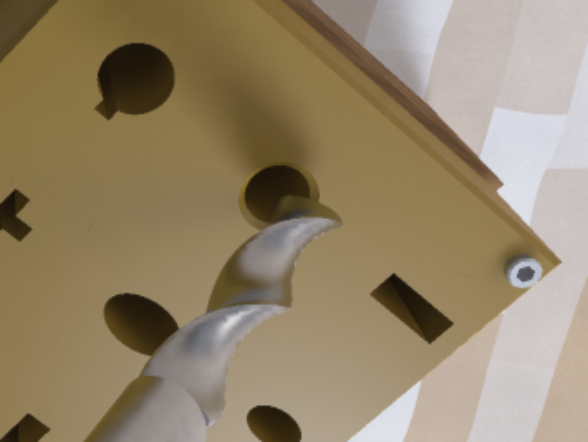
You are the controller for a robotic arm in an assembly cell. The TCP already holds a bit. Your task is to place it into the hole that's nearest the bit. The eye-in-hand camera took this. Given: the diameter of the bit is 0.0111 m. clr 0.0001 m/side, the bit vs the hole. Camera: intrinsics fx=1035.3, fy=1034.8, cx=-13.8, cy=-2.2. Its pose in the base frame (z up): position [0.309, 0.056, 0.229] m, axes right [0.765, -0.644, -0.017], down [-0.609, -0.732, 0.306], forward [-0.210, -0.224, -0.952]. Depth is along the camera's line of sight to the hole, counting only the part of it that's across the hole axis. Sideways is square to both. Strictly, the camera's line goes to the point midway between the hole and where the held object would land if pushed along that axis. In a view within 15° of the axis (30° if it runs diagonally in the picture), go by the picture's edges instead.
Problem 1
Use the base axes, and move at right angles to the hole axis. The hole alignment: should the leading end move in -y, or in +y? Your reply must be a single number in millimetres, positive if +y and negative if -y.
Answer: 2.9
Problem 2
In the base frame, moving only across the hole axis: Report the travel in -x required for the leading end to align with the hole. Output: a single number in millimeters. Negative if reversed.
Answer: 2.9
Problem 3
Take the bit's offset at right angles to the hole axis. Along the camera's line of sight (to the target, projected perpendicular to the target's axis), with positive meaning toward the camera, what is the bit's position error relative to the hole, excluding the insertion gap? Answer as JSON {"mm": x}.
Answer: {"mm": -2.3}
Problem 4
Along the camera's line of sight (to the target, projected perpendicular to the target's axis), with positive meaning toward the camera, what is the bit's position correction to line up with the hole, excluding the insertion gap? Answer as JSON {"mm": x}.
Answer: {"mm": 2.3}
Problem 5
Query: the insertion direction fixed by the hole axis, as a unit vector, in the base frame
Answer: [0.00, 0.00, -1.00]
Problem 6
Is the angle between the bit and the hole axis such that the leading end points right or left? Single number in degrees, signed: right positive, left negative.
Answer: 28
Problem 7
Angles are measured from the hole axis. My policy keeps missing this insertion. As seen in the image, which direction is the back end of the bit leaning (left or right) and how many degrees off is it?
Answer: Left, 28 degrees
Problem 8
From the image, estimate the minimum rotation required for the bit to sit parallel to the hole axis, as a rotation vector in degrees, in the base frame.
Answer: [21, 25, 0]
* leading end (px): x=309, y=212
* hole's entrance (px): x=278, y=198
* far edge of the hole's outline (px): x=292, y=223
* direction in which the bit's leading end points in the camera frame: [0.55, -0.26, 0.79]
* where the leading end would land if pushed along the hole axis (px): x=302, y=200
